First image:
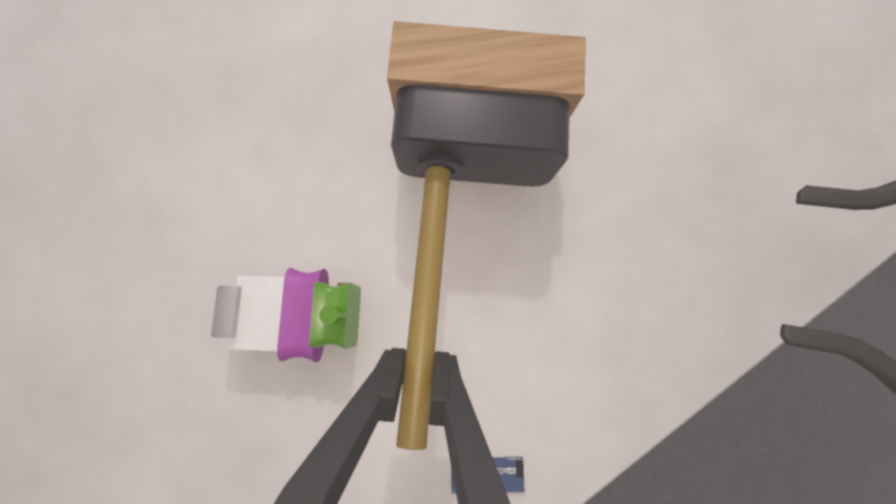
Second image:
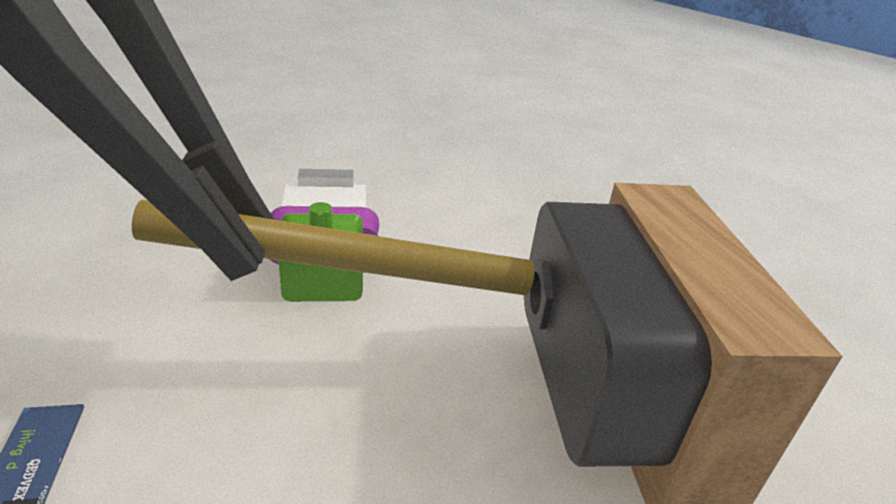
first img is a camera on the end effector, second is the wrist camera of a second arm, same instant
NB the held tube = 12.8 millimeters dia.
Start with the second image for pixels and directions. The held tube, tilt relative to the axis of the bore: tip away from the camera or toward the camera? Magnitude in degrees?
Away, 5°

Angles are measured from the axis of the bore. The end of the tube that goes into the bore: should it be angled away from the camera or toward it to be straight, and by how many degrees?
Toward the camera, 5°

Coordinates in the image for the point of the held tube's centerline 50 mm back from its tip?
x=386, y=256

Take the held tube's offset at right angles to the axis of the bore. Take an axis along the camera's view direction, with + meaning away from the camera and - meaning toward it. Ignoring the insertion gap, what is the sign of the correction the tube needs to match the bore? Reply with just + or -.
+

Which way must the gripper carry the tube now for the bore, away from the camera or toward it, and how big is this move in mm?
Away from the camera, 2.8 mm.

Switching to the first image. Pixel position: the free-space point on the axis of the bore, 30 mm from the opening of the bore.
x=435, y=225

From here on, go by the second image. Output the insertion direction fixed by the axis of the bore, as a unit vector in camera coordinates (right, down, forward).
[0.99, 0.03, 0.12]

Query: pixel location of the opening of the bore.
x=535, y=293

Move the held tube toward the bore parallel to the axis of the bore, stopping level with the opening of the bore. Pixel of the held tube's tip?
x=537, y=277

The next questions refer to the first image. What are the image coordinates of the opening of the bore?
x=440, y=170

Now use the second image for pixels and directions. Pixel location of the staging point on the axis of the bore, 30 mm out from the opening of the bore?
x=451, y=291

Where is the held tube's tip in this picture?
x=527, y=277

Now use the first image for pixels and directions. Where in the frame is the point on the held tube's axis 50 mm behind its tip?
x=428, y=266

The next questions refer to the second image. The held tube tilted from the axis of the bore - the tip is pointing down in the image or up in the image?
Down

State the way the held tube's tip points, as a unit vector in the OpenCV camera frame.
[0.97, 0.15, 0.19]

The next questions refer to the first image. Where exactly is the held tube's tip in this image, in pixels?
x=438, y=172

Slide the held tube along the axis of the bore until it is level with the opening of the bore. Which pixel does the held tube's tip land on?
x=438, y=165

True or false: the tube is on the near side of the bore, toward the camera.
True

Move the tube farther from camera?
Yes
